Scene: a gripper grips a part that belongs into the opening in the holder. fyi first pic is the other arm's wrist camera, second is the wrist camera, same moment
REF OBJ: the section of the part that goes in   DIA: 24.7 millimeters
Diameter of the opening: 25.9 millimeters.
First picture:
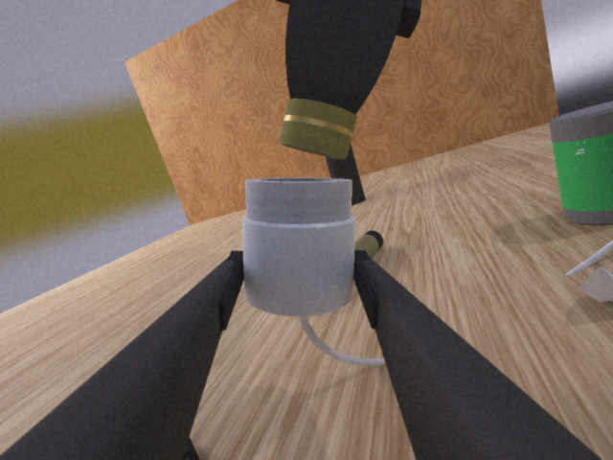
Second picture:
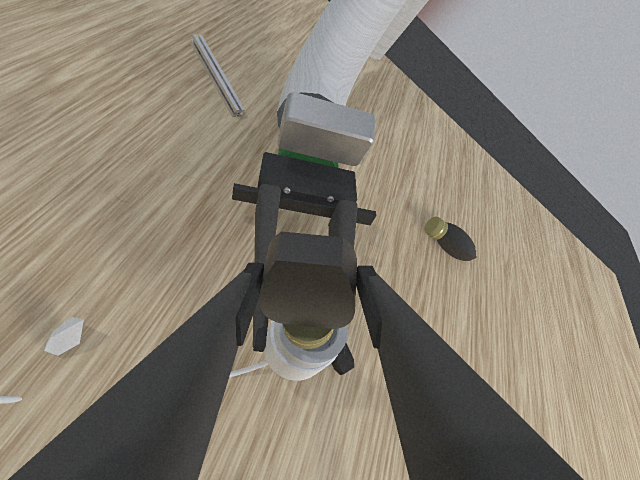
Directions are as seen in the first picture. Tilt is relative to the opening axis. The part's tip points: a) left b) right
a

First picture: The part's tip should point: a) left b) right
b

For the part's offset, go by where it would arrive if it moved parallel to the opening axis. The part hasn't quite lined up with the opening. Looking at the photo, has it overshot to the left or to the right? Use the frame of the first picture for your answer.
It has overshot to the right.

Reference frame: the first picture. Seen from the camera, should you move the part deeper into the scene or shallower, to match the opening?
Shallower

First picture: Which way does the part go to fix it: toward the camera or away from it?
Toward the camera, 3 mm.
